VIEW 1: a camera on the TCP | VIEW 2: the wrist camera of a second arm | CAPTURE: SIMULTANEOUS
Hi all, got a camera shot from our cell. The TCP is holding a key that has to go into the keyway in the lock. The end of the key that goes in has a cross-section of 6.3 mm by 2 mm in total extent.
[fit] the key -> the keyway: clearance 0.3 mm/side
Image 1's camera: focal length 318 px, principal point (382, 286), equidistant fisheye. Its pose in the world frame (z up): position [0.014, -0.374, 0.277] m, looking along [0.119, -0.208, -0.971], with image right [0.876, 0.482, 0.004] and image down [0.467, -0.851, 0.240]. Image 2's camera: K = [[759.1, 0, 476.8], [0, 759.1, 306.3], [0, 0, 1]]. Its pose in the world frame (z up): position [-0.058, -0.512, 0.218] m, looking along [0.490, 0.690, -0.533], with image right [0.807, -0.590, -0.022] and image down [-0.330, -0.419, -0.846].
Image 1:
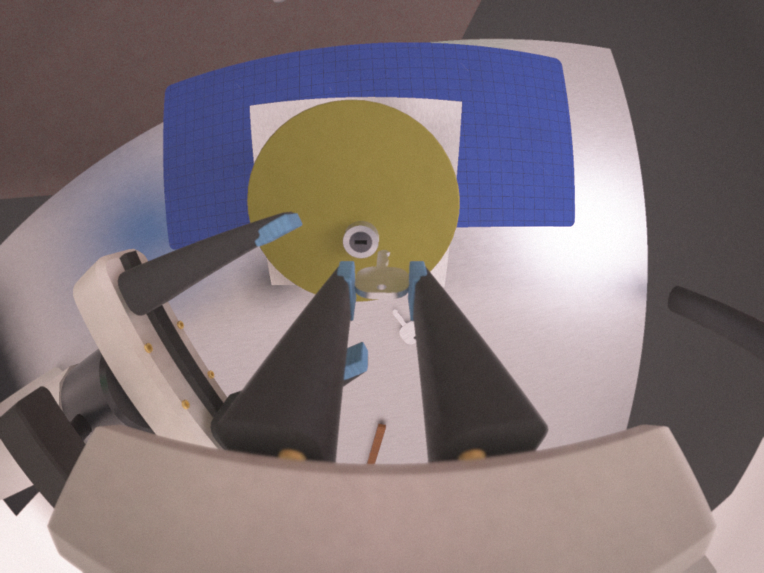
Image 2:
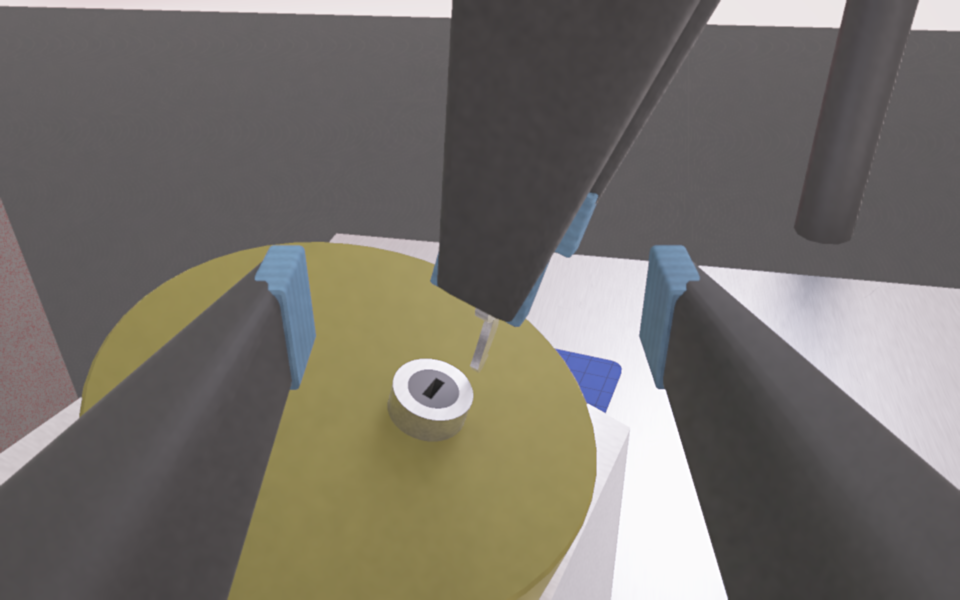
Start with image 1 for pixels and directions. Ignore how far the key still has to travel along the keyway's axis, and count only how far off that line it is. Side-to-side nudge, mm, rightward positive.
-13 mm
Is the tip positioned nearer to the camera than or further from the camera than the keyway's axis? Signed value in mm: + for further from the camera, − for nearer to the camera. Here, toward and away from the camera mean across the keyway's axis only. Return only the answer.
4
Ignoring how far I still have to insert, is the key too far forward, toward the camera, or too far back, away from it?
It's too far back.
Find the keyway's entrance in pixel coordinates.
(360, 242)
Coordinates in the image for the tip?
(384, 251)
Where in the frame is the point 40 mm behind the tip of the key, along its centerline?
(381, 290)
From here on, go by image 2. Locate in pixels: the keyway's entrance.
(433, 388)
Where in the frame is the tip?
(476, 368)
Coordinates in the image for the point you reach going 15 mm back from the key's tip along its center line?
(491, 324)
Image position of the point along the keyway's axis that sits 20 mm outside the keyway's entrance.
(453, 325)
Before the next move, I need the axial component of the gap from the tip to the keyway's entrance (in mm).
0 mm
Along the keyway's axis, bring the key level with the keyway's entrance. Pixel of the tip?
(476, 369)
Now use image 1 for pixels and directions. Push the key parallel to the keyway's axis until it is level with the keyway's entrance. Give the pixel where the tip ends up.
(384, 251)
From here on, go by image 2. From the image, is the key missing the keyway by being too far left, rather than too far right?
No
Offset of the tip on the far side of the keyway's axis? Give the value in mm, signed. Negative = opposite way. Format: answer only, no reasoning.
11
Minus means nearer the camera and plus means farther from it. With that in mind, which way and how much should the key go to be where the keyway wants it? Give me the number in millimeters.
-11 mm
